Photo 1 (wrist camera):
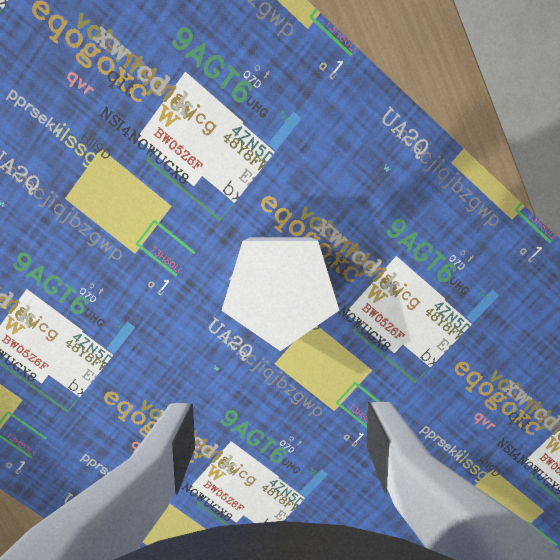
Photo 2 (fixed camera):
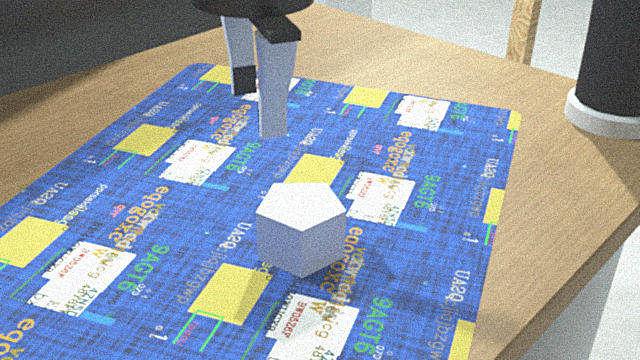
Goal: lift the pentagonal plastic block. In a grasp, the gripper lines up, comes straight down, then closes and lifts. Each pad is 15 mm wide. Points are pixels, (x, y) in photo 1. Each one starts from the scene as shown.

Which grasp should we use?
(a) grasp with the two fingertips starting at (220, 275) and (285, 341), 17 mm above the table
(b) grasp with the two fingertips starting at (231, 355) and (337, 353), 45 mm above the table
(a)

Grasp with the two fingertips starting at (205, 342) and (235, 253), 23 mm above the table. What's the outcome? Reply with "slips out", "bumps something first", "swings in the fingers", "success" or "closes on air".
bumps something first

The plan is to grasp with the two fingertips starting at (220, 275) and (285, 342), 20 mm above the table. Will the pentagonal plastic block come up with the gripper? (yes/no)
yes

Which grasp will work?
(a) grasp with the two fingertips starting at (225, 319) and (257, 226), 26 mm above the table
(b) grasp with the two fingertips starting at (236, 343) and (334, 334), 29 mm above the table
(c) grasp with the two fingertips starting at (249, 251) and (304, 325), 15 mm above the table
(a)
